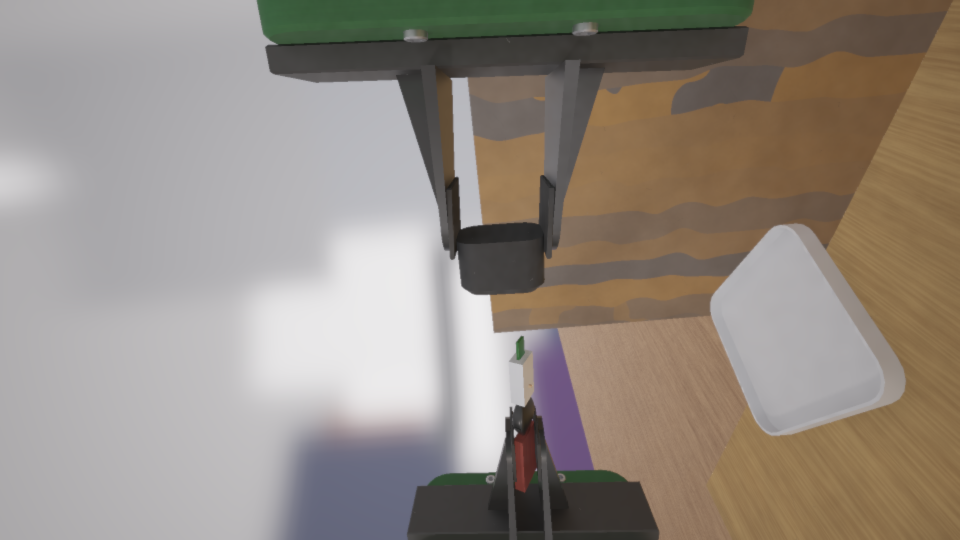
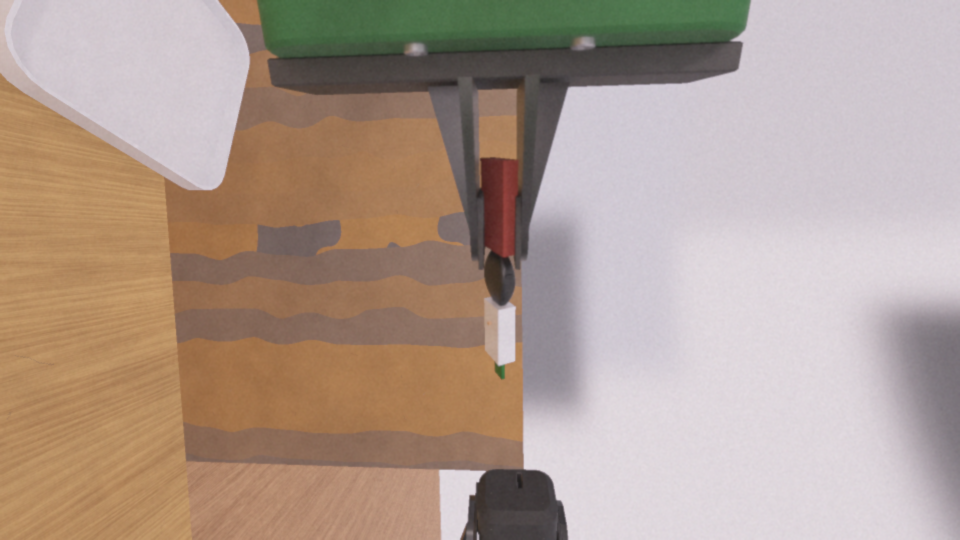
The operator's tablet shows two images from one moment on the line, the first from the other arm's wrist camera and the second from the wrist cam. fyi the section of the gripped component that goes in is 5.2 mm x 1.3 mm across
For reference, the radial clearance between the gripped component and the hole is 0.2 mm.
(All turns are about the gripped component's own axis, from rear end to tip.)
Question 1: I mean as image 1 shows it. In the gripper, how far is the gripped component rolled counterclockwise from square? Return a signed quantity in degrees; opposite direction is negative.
-26
